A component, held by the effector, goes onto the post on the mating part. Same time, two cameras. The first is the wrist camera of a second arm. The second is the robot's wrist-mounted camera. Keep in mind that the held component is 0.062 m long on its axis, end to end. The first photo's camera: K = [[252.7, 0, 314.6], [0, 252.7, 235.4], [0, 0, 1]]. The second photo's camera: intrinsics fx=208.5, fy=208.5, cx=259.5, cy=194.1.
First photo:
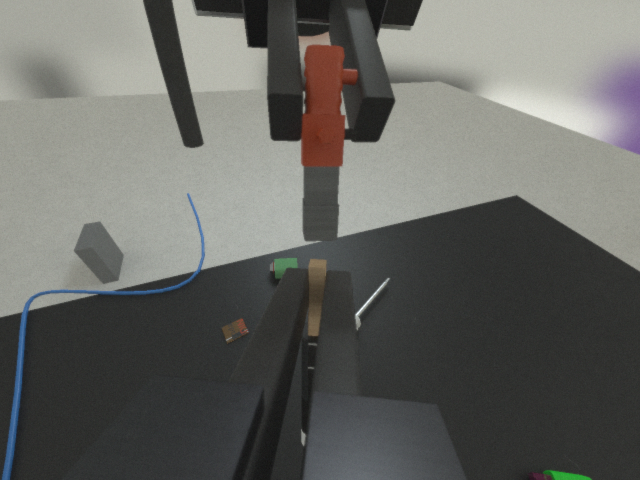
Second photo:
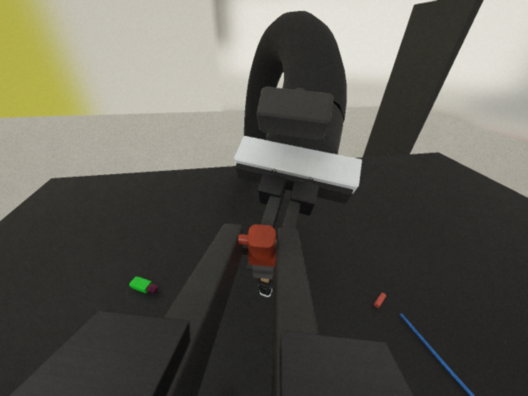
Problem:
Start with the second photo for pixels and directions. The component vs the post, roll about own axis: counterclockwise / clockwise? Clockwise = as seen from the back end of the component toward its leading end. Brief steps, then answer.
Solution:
Across its leading end, its midline runs from (254, 267) to (273, 269)
Matched to the post, that would run from (254, 265) to (272, 271)
So it's rolled about 12° counterclockwise
Answer: Counterclockwise
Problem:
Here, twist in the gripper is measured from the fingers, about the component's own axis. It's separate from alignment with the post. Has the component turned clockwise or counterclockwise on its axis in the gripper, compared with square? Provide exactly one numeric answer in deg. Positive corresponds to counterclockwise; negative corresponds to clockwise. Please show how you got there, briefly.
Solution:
Across its leading end, its midline runs from (254, 267) to (273, 269)
Square in the fingers, that would run from (254, 267) to (273, 269)
So it's rolled about 0°
Answer: 0
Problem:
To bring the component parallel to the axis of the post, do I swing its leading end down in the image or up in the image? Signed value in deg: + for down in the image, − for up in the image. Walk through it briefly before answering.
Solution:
Leading end at (263, 268)
50 mm back along its center line: (262, 244)
If it were straight, that would be at (262, 244)
The difference has a component of 0.0 px down in the image
At about 2.03 px/mm, that's 0.0 / 2.03 = 0.0 mm
Its back end leans asin(0.0 / 50) = 0° that way
Answer: 0
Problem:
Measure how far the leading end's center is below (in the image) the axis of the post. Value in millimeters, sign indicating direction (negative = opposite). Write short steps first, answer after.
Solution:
Leading end at (263, 268), post at (265, 268)
Gap along the axis ≈ 11.3 mm
Pushed straight on, it lands at (263, 272)
Its miss has a component of 3.7 px down in the image
Scale that way ≈ 1.42 px/mm
Offset = 3.7 / 1.42 = 2.6 mm
Answer: +2.6
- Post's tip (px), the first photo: (317, 263)
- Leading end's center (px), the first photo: (319, 235)
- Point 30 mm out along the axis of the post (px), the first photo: (319, 190)
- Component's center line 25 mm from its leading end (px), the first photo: (320, 171)
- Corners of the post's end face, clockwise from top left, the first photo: (310, 258), (326, 259), (325, 267), (308, 266)
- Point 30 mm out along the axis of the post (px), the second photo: (264, 257)
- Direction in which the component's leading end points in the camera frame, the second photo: [0.03, 0.53, 0.85]
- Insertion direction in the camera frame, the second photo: [0.03, 0.53, 0.85]
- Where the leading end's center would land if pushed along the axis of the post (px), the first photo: (318, 260)
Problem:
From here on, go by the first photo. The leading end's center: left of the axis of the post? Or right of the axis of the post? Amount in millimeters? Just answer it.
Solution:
0.2 mm right
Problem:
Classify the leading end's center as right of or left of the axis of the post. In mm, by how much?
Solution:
0.2 mm right
